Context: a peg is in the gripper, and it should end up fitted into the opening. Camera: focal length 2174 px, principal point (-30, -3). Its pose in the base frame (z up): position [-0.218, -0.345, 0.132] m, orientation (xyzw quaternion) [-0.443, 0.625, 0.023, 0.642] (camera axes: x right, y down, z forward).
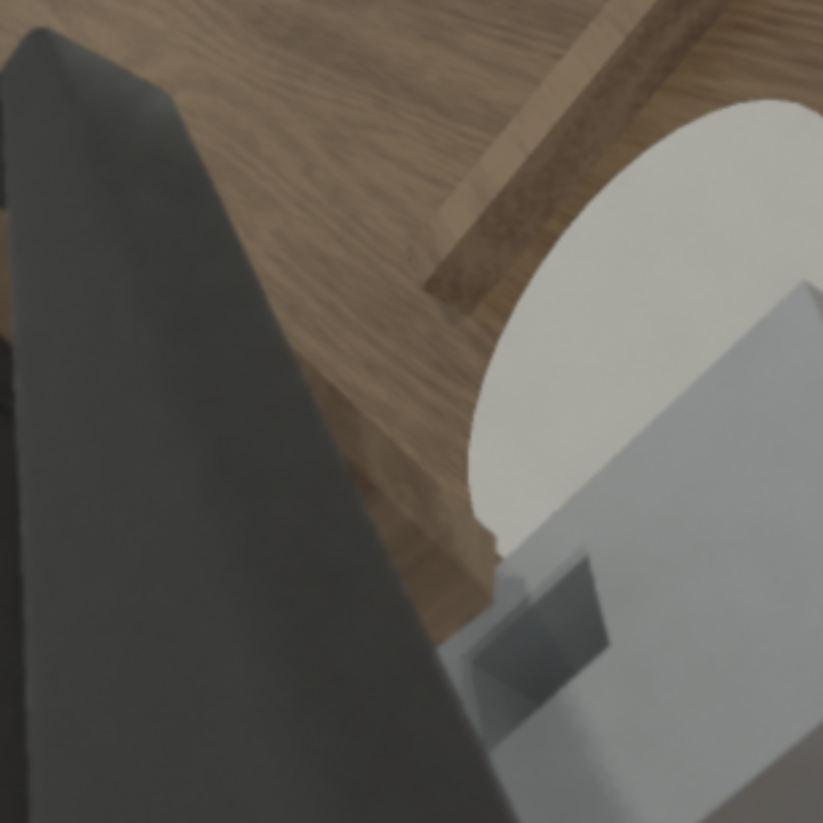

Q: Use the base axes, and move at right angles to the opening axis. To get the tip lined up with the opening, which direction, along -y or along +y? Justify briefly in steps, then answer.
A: Move down in the image ≈ -1.2 mm, along [-0.70, 0.71, 0.00]
Move farther from the camera ≈ -3.6 mm, along [0.71, 0.70, 0.00]
y: -1.2 × 0.71 + -3.6 × 0.7 = -3.4 mm
Answer: -y
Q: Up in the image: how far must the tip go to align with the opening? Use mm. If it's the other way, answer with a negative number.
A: +1.2
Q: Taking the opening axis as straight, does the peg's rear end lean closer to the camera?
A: no
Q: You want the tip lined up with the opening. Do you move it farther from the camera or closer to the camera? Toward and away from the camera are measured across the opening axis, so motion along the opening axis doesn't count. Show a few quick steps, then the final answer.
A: Tip at (445, 617), opening at (531, 651)
Gap along the axis ≈ 5.2 mm
Pushed straight in, it lands at (501, 652)
Its miss has a component of 26.3 px farther from the camera
Scale that way ≈ 7.41 px/mm
Offset = 26.3 / 7.41 = 3.5 mm
Answer: closer
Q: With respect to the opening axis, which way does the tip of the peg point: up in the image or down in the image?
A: down
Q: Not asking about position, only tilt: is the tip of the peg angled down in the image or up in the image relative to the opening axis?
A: down
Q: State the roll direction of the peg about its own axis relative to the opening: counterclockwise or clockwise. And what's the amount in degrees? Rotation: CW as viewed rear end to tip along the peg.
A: 1° counterclockwise
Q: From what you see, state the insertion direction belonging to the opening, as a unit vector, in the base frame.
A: [0.00, 0.00, -1.00]
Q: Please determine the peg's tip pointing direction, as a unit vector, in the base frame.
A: [-0.23, 0.04, -0.97]
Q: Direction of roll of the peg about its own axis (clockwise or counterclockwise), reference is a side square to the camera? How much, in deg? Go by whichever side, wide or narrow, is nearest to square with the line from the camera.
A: 26° clockwise
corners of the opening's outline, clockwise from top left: (464, 658), (582, 551), (604, 644), (480, 755)
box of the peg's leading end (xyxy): [394, 554, 496, 681]
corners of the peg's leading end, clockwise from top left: (400, 631), (496, 554), (494, 603), (394, 681)
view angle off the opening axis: 59°
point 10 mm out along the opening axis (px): (422, 583)
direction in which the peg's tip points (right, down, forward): [0.73, 0.68, 0.01]
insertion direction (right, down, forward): [0.82, 0.54, 0.18]
